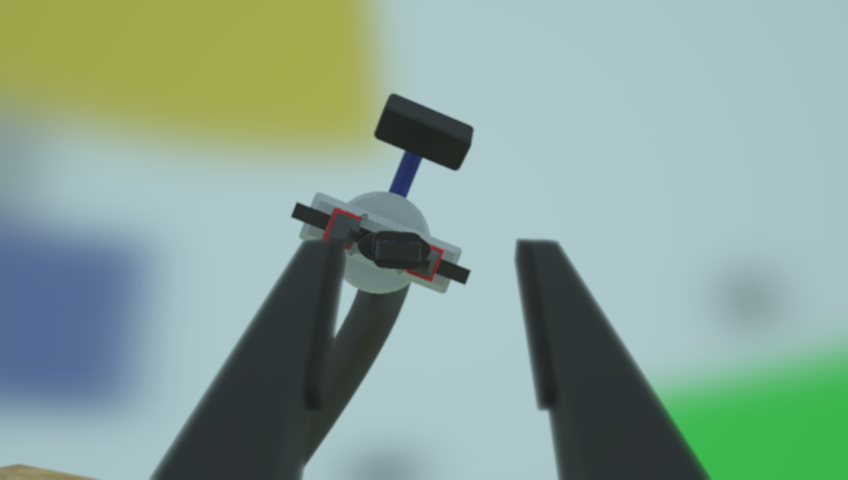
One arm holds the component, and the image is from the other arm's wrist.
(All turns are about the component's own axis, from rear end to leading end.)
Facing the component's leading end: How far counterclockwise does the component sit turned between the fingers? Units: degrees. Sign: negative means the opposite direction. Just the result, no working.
+18

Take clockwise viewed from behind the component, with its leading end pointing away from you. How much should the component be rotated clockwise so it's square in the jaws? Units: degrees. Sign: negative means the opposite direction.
-18

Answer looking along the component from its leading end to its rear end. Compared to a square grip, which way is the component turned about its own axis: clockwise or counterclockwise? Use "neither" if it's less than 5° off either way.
counterclockwise

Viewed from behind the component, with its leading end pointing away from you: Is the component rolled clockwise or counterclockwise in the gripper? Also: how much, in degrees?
18° clockwise
